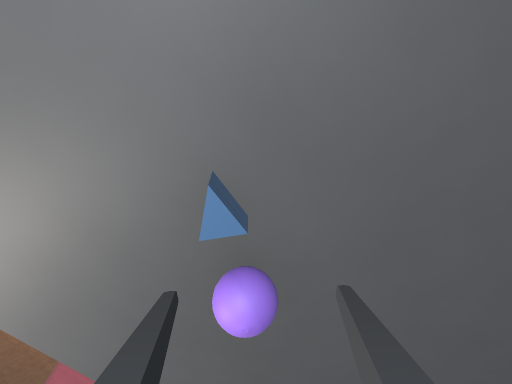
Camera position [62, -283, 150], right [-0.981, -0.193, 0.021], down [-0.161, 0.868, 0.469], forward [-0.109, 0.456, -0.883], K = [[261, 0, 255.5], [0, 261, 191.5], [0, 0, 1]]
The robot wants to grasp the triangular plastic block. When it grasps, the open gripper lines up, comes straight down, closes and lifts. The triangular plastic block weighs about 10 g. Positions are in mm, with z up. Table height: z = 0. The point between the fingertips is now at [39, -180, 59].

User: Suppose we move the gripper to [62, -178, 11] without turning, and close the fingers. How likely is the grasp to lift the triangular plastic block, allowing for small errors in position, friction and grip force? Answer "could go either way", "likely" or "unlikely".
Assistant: could go either way

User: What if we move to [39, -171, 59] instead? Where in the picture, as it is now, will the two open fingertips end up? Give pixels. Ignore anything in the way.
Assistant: [176, 307] and [330, 302]

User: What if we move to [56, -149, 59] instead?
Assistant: [143, 331] and [288, 326]

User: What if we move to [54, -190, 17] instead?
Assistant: [171, 225] and [299, 221]

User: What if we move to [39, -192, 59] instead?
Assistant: [178, 279] and [344, 273]
